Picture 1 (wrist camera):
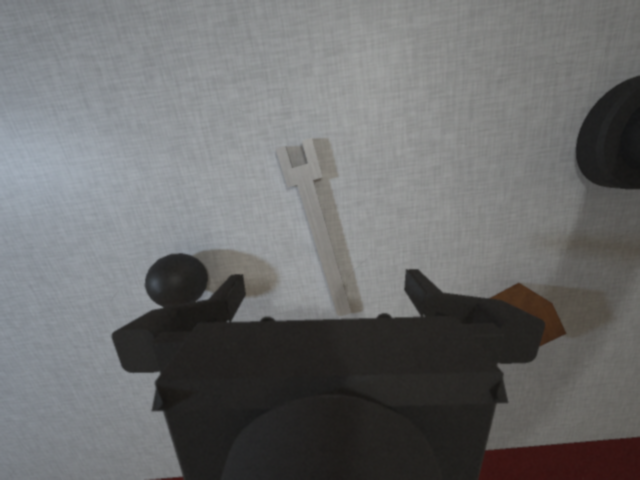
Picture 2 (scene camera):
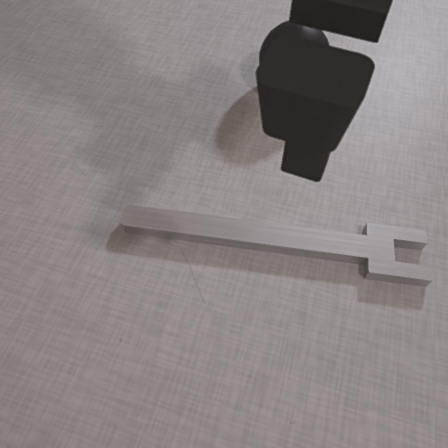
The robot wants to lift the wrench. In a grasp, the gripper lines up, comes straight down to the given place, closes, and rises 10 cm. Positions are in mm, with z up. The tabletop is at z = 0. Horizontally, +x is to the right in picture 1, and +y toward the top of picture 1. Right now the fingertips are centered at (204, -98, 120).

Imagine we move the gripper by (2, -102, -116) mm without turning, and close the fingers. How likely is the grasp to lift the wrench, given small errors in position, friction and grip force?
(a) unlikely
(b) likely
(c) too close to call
a

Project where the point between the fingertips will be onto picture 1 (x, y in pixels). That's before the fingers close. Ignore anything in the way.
(323, 317)

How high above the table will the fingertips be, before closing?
4 mm
